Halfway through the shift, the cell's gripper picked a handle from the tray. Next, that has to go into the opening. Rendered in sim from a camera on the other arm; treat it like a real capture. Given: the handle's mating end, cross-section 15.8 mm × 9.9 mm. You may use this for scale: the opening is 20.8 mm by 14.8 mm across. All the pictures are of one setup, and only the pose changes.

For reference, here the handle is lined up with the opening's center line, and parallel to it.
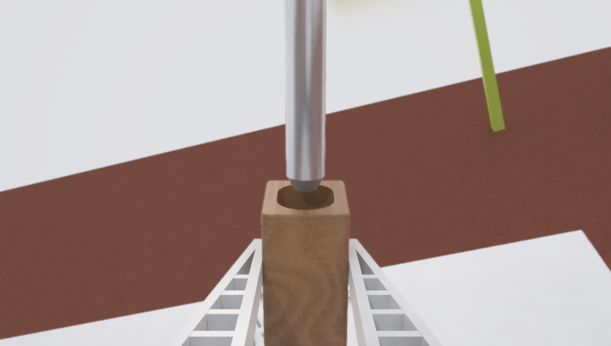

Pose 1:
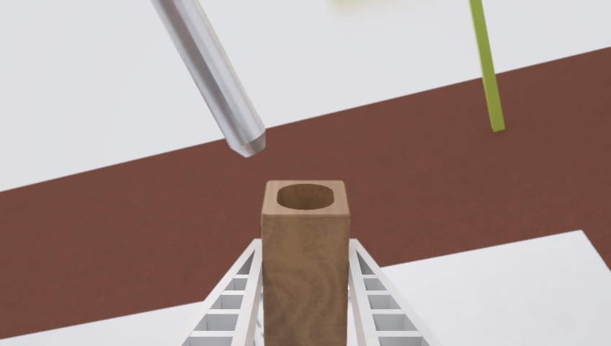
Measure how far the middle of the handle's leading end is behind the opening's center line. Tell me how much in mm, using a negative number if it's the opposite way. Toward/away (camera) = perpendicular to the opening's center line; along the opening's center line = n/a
0
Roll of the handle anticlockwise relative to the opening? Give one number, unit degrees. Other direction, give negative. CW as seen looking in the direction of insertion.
8
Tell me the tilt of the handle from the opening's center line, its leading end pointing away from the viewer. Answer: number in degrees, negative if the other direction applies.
1

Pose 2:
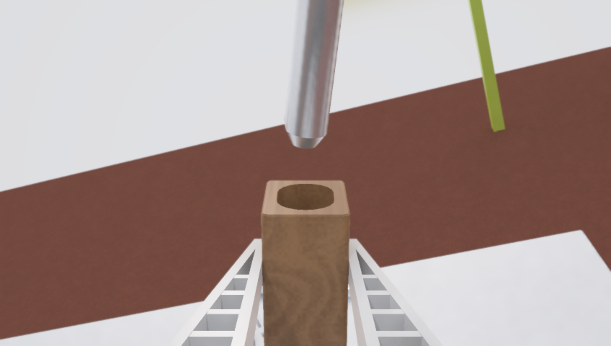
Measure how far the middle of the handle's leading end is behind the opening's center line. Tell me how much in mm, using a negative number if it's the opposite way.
-8
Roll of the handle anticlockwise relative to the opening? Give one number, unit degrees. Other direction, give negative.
6
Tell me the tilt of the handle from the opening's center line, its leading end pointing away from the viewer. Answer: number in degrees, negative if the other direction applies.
9

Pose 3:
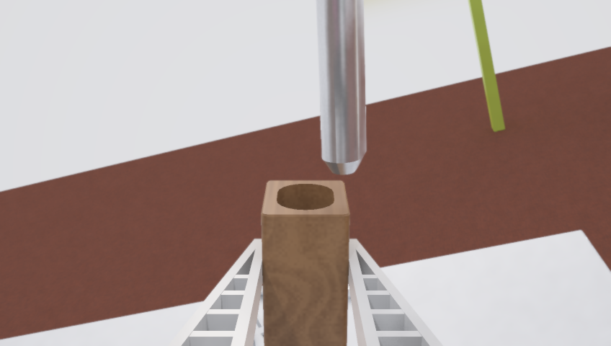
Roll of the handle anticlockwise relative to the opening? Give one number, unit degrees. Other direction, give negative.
-18
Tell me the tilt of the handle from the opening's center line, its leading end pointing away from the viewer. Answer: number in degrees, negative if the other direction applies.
1

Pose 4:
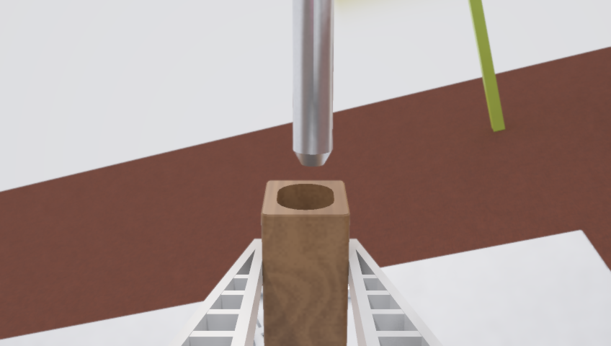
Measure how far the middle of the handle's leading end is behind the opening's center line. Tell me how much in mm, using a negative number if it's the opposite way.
0
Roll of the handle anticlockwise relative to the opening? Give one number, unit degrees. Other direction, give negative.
0
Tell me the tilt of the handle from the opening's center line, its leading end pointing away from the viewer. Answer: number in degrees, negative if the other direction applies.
0

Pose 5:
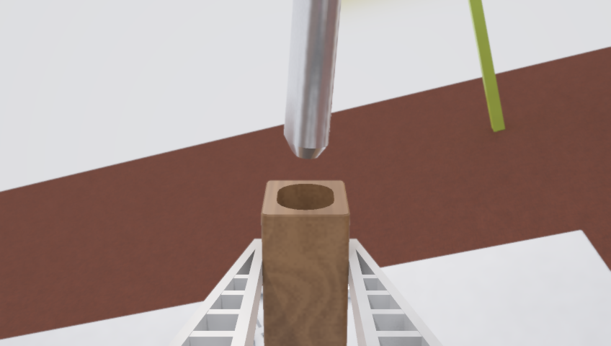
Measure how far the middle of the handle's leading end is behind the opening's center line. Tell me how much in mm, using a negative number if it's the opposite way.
8
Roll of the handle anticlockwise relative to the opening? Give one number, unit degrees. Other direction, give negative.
20
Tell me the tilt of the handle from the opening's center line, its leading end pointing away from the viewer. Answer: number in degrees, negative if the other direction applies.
4
